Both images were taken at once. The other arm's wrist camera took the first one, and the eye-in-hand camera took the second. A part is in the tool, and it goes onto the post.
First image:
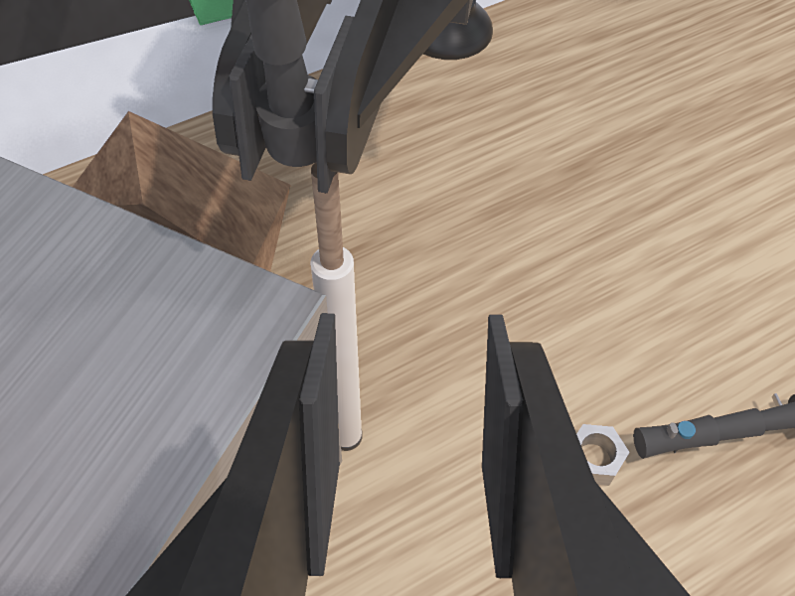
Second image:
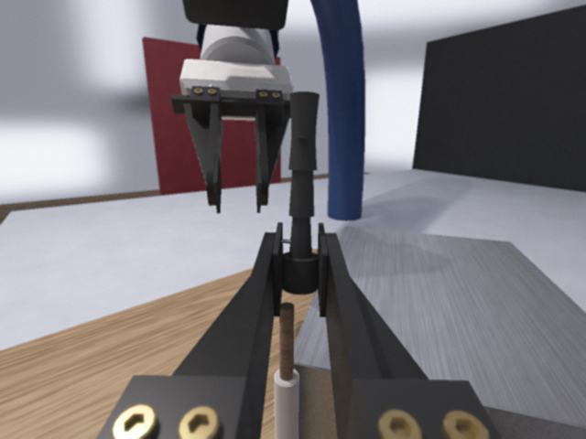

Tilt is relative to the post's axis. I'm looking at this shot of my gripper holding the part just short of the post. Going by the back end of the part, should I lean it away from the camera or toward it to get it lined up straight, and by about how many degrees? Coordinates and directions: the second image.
Toward the camera, 7°
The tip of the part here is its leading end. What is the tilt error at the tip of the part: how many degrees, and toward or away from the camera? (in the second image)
7° toward the camera
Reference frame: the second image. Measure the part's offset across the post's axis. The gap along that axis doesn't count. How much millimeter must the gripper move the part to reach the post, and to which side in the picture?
4 mm to the left
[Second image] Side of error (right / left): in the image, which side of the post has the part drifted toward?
Right
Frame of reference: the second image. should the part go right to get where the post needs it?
no
